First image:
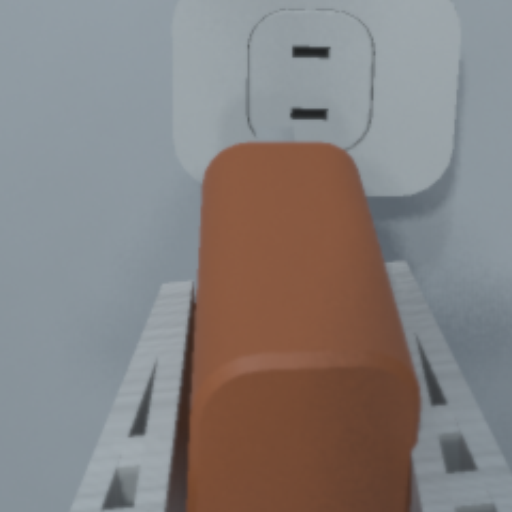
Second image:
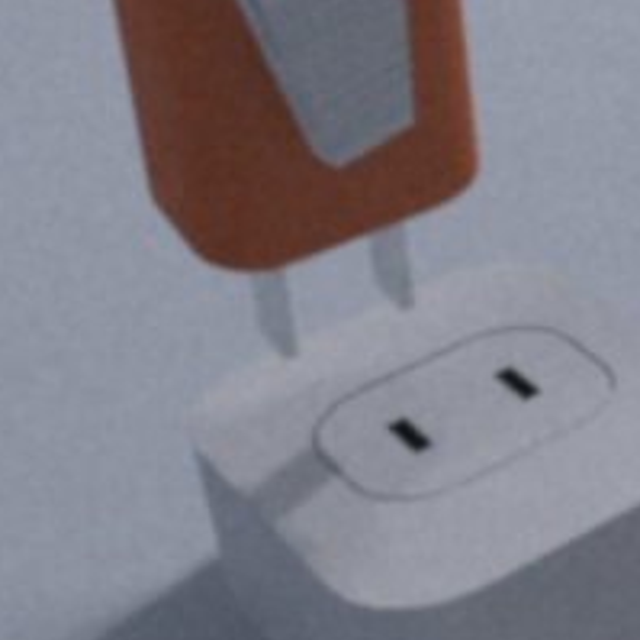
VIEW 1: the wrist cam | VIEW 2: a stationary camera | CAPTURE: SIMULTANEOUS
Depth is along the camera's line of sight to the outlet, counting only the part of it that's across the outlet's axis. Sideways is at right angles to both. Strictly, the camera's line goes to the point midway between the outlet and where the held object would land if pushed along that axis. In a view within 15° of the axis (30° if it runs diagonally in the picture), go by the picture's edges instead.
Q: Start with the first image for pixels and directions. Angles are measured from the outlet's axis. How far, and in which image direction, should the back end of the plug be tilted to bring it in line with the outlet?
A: 7° to the left
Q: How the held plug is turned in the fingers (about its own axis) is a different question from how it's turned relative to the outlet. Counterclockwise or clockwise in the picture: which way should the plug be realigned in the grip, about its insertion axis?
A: counterclockwise
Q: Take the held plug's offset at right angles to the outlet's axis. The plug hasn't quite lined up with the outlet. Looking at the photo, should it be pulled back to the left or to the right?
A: It should be pulled back to the right.
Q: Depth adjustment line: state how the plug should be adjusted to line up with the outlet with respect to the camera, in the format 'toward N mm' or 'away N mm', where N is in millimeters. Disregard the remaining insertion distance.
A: toward 9.4 mm
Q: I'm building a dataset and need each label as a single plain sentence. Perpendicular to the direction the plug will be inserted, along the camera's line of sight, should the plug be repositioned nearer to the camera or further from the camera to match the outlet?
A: It should be repositioned nearer to the camera.
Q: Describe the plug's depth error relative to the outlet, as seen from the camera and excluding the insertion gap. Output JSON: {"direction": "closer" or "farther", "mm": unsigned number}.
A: {"direction": "farther", "mm": 9.4}
